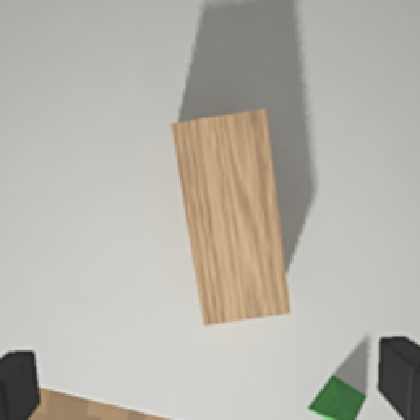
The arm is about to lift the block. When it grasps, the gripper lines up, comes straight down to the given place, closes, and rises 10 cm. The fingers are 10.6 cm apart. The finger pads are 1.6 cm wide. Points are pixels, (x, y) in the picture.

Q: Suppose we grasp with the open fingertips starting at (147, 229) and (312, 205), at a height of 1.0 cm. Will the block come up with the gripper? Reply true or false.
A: true
